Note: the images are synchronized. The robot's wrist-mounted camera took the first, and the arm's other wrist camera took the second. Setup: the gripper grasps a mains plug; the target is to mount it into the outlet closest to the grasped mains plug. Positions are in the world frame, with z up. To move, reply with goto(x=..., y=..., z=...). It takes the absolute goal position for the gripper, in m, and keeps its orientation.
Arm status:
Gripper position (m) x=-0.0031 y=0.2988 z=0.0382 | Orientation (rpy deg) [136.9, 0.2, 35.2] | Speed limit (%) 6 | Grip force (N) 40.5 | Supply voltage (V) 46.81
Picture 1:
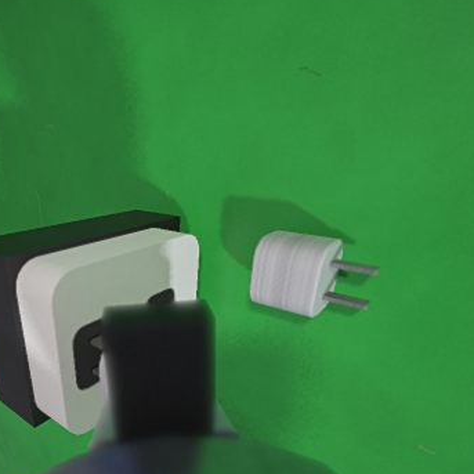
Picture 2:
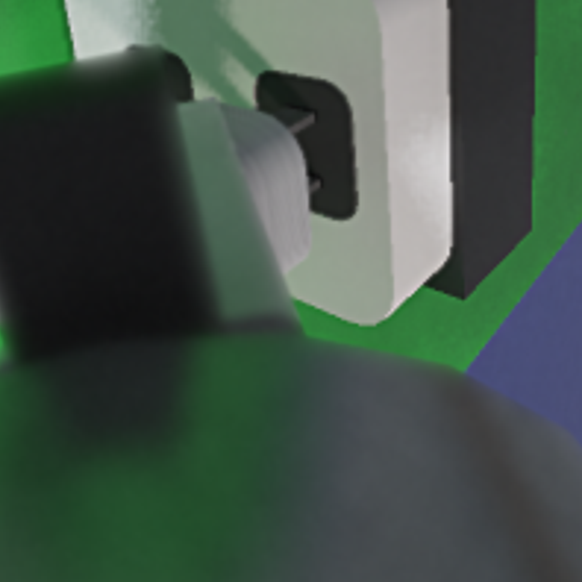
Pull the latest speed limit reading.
6%
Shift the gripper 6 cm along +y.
goto(x=-0.0031, y=0.3588, z=0.0382)
